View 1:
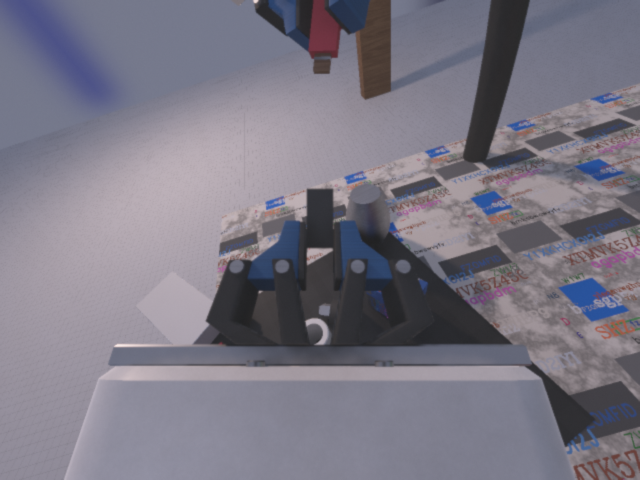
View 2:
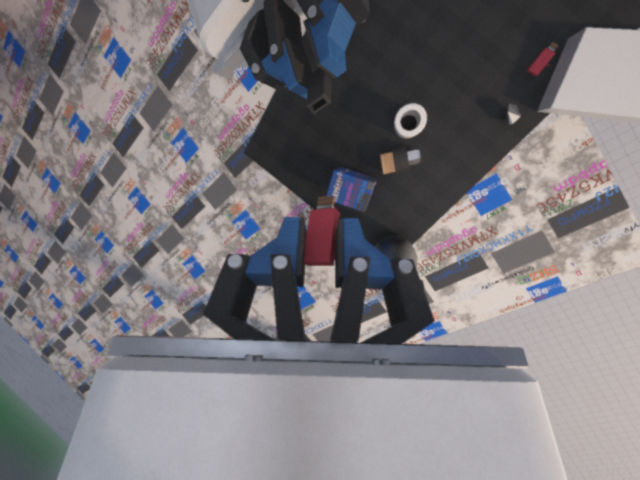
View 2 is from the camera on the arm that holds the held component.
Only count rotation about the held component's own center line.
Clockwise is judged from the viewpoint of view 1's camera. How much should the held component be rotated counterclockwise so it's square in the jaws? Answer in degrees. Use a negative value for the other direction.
25
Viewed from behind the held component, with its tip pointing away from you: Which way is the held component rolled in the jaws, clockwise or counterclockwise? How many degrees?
Counterclockwise, 25°
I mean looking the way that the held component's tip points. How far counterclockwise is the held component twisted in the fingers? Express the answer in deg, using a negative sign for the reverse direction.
25
